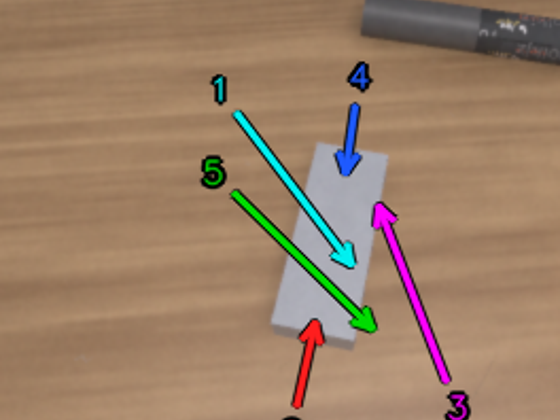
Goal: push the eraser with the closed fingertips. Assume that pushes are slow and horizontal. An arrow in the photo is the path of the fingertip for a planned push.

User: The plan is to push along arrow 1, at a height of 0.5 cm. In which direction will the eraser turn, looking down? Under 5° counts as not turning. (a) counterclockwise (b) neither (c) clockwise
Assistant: c
